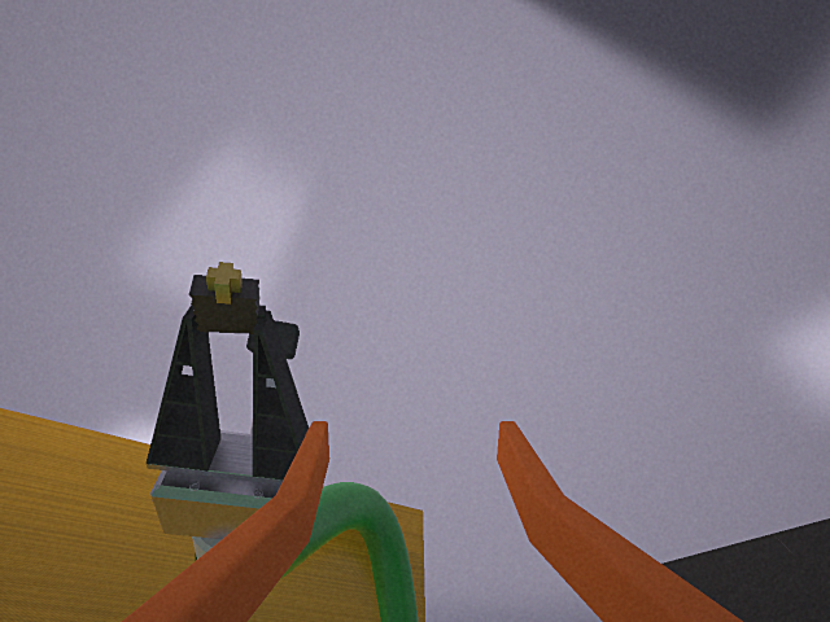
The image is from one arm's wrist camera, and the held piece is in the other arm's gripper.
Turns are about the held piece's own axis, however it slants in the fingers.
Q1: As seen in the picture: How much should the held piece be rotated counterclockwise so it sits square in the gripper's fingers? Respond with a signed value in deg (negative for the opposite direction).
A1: -10
